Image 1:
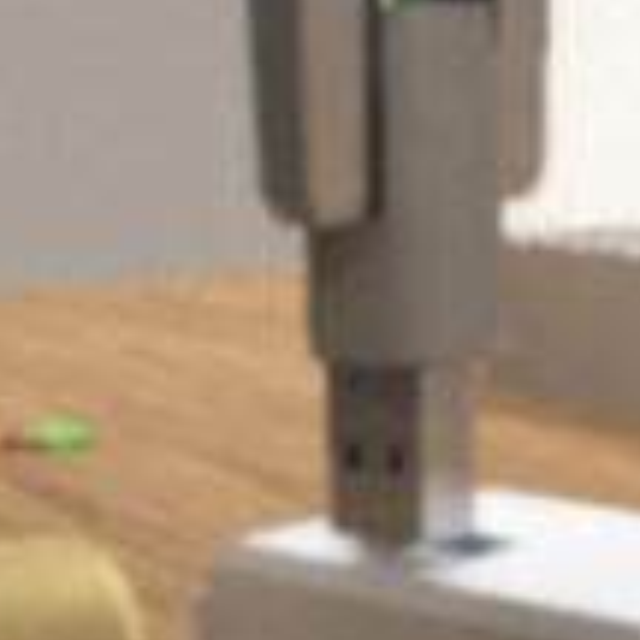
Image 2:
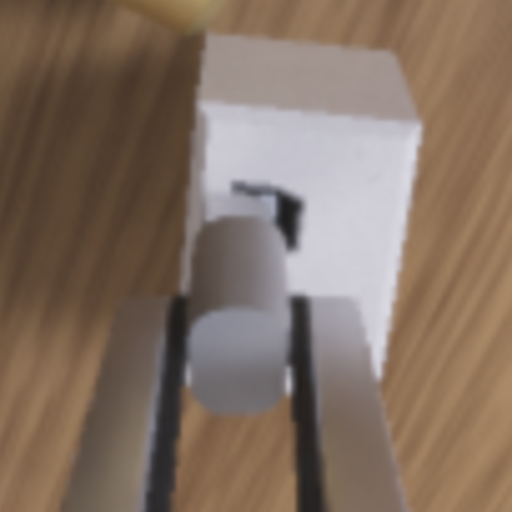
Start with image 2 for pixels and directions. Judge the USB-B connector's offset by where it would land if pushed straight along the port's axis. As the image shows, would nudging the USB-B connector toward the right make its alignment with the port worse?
No
